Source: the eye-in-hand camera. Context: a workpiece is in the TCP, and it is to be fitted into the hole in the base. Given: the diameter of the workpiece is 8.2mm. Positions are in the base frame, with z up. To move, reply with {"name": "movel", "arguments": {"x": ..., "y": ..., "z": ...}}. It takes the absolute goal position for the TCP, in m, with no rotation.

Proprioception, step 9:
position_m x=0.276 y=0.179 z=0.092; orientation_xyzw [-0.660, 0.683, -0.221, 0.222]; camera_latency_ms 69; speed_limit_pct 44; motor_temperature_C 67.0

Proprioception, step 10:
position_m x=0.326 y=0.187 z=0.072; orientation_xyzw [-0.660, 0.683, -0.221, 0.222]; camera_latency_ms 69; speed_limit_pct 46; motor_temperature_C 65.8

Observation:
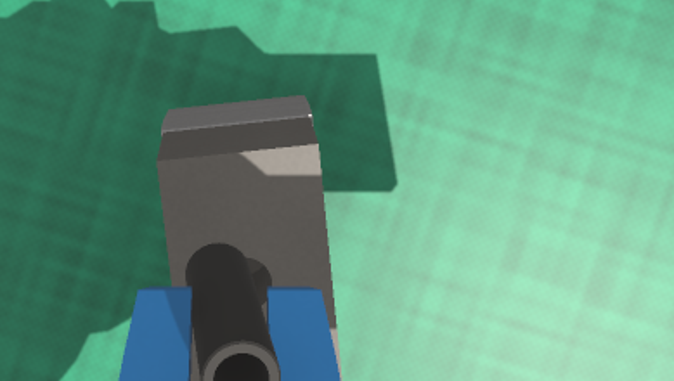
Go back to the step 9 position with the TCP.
{"name": "movel", "arguments": {"x": 0.276, "y": 0.179, "z": 0.092}}

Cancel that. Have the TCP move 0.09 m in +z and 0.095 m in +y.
{"name": "movel", "arguments": {"x": 0.326, "y": 0.282, "z": 0.162}}
